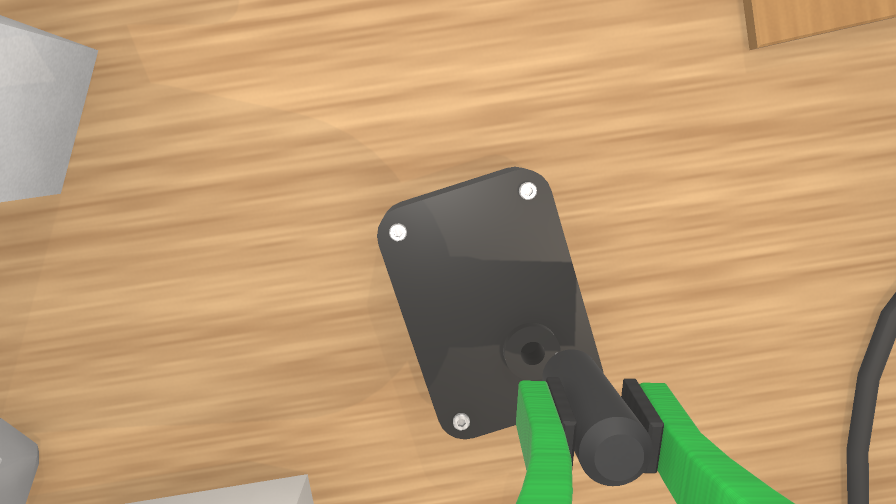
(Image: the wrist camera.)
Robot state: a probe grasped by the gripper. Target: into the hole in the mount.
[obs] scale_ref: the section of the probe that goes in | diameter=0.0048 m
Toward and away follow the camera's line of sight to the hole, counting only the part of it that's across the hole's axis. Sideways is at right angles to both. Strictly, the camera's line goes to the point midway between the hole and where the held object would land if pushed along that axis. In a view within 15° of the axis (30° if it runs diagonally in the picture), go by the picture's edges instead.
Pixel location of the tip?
(556, 353)

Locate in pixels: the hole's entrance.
(532, 353)

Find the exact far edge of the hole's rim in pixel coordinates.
(538, 363)

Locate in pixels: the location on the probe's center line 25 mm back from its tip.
(581, 394)

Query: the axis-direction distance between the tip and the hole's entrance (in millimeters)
7.9

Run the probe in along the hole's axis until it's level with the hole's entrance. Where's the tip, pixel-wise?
(550, 343)

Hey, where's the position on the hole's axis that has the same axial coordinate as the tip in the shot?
(538, 364)

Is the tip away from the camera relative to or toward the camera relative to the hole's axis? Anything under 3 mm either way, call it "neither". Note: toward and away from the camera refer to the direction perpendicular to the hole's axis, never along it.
neither

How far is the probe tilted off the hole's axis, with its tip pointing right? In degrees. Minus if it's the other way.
0
